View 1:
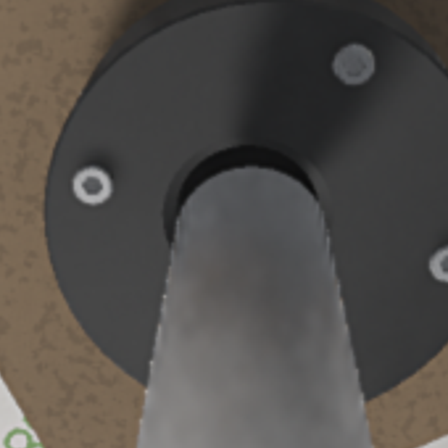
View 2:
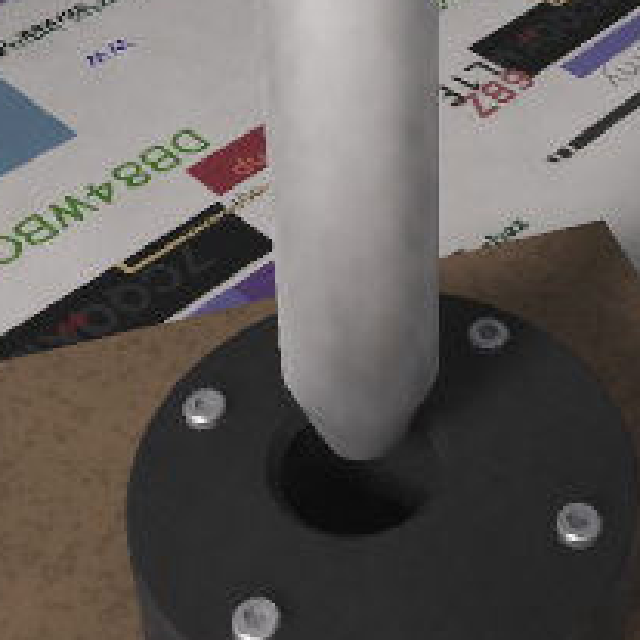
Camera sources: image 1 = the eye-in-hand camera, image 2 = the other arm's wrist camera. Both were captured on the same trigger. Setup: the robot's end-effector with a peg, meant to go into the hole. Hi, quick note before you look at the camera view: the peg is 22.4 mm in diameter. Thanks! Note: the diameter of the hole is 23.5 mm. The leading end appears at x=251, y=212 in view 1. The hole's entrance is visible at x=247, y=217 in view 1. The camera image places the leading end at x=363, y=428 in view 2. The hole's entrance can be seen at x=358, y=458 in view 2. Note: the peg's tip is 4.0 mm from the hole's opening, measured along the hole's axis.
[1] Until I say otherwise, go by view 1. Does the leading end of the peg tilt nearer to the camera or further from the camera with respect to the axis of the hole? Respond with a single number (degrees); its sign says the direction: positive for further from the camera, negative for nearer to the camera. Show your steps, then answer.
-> If it were straight, the peg would be seen about 20° from end-on
It's seen about 18° from end-on
Its tail end leans 20 - 18 = 2° nearer to the camera, so its leading end points further from the camera
Answer: +2

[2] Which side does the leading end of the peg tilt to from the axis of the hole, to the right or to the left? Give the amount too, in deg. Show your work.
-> Leading end at x=251, y=212
50 mm back along its center line: x=252, y=338
If it were straight, that would be at x=252, y=351
The difference has a component of 0.9 px to the right
At about 8.49 px/mm, that's 0.9 / 8.49 = 0.1 mm
Its tail end leans asin(0.1 / 50) = 0° that way
Answer: 0°

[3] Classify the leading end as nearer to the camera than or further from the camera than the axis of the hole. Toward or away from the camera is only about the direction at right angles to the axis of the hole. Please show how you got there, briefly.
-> View 1: leading end at x=251, y=212, hole at x=247, y=217
View 2: leading end at x=363, y=428, hole at x=358, y=458
Let g be the gap along the axis, d the offset away from view 1's camera, and s the offset to the right in view 1
s ≈ 0.5 mm
In view 1 it looks -0.8 mm out along the axis: 0.34 g + 0.94 d = -0.8
In view 2 it looks 4.2 mm out along the axis: 0.64 g - 0.75 d - 0.17 s = 4.2
Solving: g = 4.0 mm, d = -2.3 mm
Answer: nearer
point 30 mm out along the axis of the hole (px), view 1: x=247, y=290
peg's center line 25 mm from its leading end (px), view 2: x=358, y=299
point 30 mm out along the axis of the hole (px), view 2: x=350, y=310
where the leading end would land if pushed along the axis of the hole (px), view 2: x=364, y=446
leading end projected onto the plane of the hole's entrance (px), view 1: x=250, y=204
